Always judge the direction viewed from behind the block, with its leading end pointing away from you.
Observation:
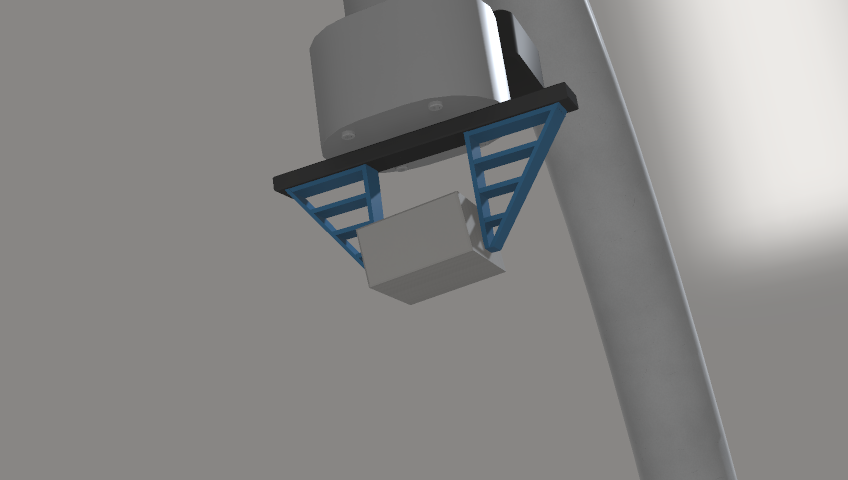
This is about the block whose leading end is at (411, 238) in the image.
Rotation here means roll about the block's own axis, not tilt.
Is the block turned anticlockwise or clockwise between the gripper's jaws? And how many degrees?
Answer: clockwise, 5.9°
